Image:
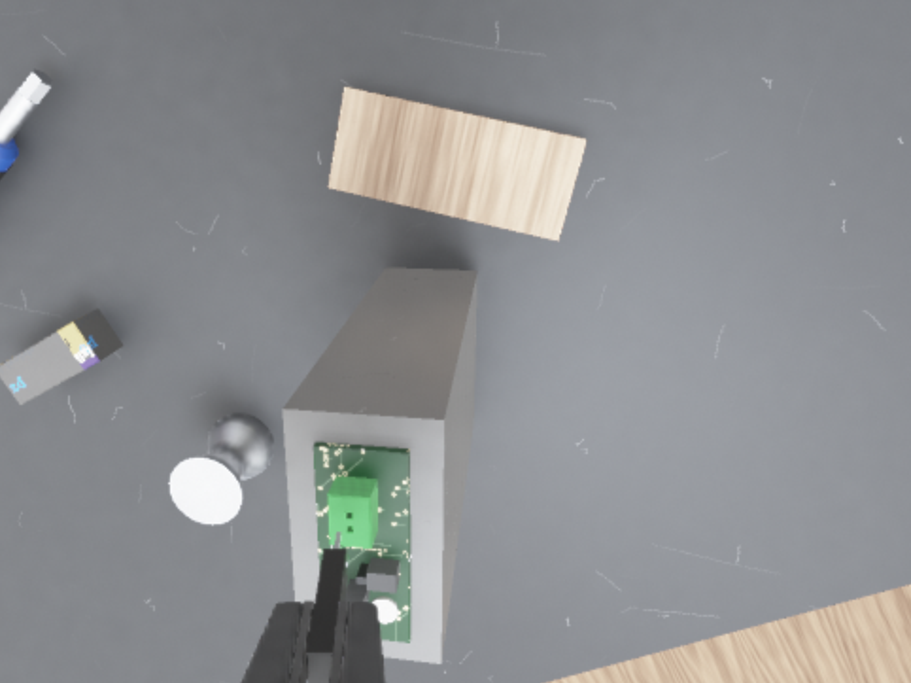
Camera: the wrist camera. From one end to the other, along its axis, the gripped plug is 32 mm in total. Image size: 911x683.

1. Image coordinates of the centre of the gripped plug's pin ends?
[339, 540]
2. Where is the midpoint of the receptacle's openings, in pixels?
[349, 522]
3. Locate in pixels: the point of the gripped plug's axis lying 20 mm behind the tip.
[328, 614]
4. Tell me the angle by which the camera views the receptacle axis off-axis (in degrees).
38
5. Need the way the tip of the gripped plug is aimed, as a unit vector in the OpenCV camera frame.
[0.00, -0.33, 0.94]
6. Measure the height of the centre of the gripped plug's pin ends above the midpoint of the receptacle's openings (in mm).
6.8
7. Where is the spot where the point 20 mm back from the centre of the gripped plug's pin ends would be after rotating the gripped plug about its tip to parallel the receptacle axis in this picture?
[311, 610]
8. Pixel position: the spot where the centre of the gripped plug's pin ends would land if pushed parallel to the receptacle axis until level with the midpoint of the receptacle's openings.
[346, 520]
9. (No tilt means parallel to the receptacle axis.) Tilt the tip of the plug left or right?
Right
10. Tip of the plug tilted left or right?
Left
